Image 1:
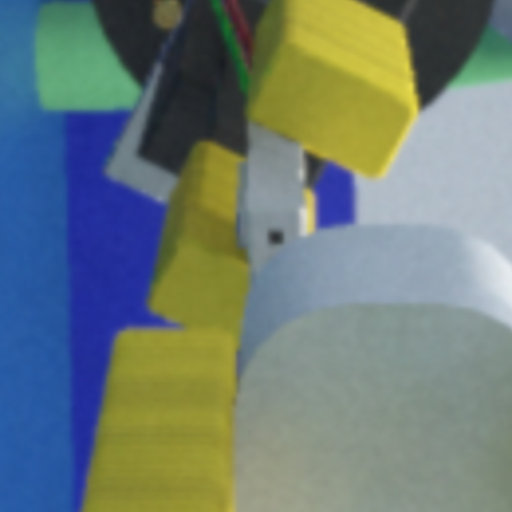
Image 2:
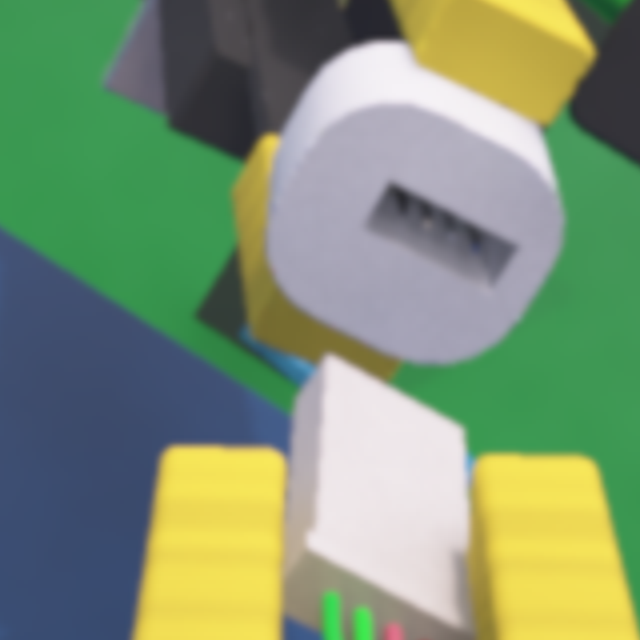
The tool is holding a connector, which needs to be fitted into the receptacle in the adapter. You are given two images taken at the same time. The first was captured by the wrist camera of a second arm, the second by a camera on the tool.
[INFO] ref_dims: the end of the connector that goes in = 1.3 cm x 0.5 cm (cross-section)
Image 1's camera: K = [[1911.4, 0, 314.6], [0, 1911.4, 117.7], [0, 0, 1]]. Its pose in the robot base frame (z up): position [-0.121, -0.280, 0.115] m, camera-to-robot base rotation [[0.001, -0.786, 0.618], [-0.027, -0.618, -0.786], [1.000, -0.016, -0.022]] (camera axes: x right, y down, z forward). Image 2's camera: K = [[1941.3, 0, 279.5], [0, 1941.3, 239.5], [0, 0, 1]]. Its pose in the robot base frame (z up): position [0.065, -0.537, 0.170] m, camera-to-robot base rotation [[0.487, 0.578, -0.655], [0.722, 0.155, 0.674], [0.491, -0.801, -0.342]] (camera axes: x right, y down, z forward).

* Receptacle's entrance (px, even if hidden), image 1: (399, 346)
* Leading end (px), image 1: (278, 277)
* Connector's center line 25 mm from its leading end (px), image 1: (278, 191)
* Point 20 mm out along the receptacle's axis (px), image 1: (389, 255)
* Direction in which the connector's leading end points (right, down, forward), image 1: [0.02, 0.27, -0.96]
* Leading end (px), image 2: (379, 412)
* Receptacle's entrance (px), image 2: (440, 237)
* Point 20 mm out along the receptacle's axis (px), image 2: (453, 336)
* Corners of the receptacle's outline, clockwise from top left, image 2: (390, 179), (520, 246), (489, 293), (360, 228)
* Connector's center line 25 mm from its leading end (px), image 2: (377, 583)
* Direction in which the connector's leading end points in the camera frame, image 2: [0.05, -0.40, 0.91]
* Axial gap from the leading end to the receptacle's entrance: 17.8 mm
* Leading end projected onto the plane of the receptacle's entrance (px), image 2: (374, 318)
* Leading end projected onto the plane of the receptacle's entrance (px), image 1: (274, 360)
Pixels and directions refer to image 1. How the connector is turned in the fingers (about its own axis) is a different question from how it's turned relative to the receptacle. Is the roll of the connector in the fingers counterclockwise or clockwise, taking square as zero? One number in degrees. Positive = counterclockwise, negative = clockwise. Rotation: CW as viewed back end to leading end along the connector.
-30
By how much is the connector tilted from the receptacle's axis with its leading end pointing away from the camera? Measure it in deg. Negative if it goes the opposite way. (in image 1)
-1
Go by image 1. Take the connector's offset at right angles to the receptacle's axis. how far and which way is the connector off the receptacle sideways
9.9 mm left
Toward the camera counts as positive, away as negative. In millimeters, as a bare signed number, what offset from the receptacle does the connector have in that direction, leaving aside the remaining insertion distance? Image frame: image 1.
-1.0
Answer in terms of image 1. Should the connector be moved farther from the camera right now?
No
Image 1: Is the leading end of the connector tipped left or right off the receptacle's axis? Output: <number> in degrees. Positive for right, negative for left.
1
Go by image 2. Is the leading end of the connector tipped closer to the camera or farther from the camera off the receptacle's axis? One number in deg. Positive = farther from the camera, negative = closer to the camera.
0
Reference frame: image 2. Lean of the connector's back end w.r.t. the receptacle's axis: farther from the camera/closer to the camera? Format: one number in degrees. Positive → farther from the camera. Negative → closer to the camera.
0
